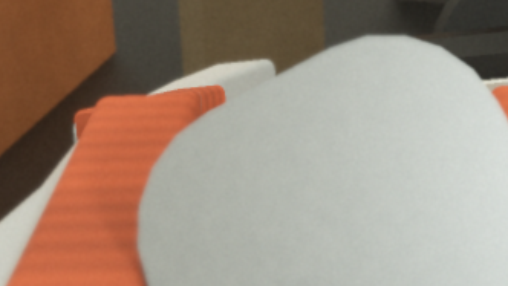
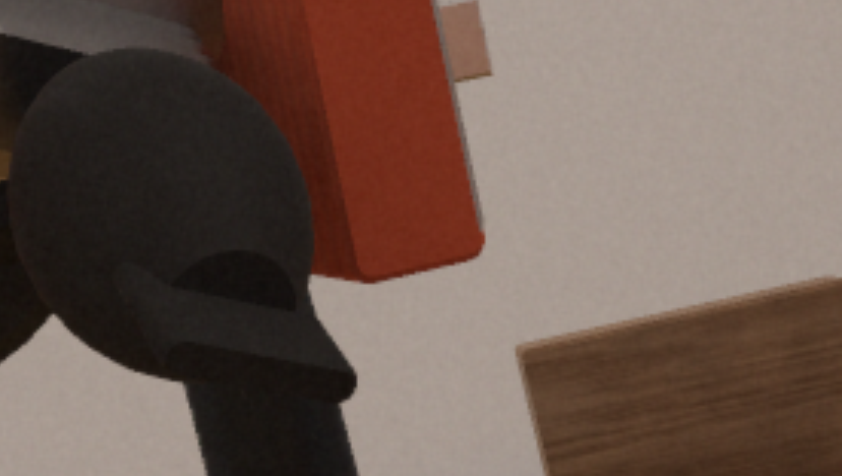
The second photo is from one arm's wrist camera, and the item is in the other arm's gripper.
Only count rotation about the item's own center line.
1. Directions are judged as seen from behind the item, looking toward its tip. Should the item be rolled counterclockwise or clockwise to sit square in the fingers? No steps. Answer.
clockwise
